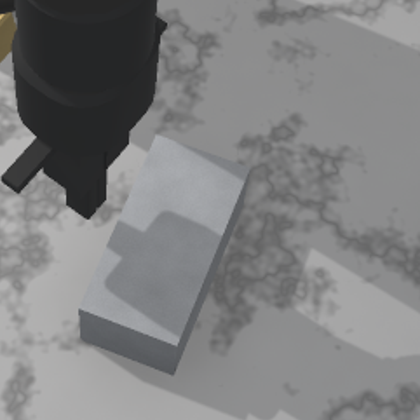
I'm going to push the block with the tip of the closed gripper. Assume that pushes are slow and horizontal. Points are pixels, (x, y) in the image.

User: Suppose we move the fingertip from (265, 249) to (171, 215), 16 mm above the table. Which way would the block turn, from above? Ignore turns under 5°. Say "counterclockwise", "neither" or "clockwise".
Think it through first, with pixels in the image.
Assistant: In the image, it goes mostly left.
The center of mass is at (165, 254). Projected to the push's height, it's at (164, 260).
The push's line passes above the center of mass.
Pushing left, above the center of mass, turns it counterclockwise.
Answer: counterclockwise
